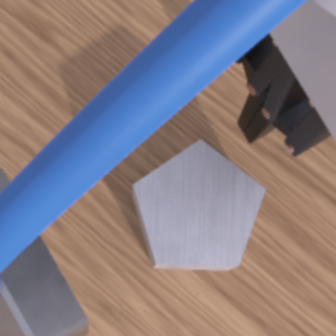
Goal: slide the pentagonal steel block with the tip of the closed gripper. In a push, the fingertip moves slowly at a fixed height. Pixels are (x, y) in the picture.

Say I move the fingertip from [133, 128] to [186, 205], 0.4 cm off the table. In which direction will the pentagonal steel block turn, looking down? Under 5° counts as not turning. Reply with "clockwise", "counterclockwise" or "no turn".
no turn
